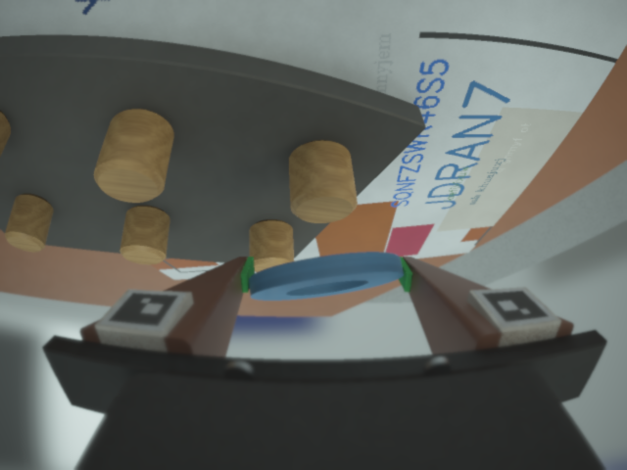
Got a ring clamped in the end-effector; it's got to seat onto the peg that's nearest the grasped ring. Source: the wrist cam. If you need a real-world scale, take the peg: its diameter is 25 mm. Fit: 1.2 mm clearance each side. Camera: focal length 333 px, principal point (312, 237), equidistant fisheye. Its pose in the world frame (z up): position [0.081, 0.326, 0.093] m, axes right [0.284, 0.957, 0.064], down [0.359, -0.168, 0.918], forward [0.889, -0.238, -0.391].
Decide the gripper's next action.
Swing the ring's tail end 3.6° left and 7.5° closer to the camera, pivoting on its leading end. Shift the ring 1.7 mm right and 3.6 mm farther from the camera. Then slide it straight on.
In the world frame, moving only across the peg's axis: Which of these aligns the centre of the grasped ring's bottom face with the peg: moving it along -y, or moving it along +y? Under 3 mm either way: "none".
none
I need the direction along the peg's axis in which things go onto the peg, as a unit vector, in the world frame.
[0.00, 0.00, -1.00]
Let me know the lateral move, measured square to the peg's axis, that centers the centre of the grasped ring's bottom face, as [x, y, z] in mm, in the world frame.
[3.9, 0.8, 0.0]
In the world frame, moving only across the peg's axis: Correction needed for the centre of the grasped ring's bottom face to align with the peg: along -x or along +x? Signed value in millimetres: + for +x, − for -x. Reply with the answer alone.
3.9
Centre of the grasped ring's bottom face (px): (324, 271)
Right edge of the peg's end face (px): (352, 208)
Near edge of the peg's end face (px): (323, 196)
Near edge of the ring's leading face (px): (323, 255)
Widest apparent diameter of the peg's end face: 57 px
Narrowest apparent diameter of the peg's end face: 26 px
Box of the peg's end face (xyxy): [296, 196, 352, 223]
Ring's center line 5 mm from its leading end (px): (327, 286)
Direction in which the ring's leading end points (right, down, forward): [-0.13, -0.95, 0.27]
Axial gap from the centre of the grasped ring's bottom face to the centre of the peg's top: 24.4 mm
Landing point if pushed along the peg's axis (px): (319, 206)
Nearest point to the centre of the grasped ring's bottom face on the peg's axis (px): (330, 274)
